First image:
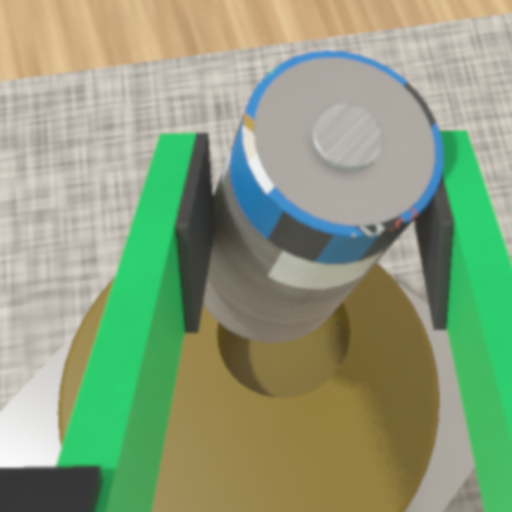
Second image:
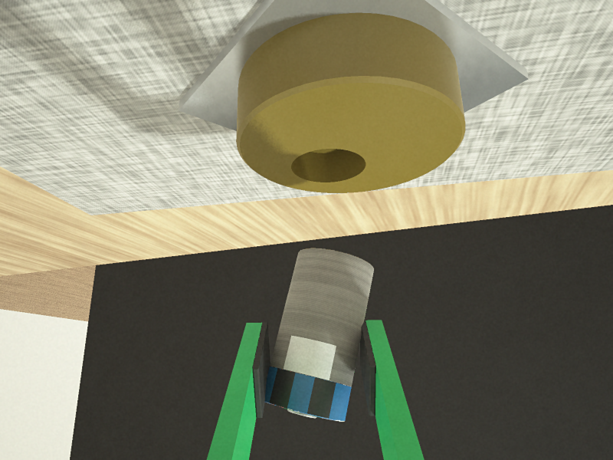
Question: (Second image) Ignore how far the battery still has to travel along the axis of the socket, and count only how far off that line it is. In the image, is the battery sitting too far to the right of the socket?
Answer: Yes
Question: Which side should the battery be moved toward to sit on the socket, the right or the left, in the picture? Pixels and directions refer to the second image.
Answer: left
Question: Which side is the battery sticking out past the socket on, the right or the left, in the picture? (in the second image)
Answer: right
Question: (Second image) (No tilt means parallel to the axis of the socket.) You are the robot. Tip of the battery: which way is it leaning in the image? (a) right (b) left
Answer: a
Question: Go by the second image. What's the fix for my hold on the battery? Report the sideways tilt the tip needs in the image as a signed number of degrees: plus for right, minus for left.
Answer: -14°
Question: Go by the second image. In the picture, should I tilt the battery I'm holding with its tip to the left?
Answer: Yes
